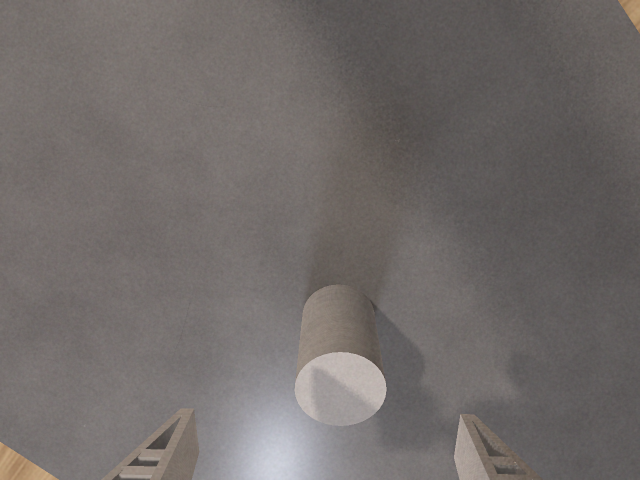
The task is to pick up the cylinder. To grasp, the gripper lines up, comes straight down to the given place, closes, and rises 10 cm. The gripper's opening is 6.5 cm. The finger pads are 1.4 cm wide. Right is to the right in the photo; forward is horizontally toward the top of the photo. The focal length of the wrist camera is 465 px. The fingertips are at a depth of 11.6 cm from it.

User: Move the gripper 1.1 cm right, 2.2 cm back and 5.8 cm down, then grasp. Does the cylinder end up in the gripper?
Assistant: No.

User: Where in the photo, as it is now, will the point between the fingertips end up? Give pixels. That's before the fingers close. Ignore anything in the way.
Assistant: (357, 363)

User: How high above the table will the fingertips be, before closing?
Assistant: 5.9 cm

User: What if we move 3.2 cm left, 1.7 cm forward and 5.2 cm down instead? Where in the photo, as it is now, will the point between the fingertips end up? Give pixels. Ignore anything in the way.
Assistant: (235, 277)

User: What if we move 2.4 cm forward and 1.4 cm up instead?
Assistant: (327, 394)

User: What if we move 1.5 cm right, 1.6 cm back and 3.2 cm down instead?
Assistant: (374, 395)

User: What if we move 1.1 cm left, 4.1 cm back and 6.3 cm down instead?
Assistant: (300, 391)

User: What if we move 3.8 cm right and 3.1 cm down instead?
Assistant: (451, 359)
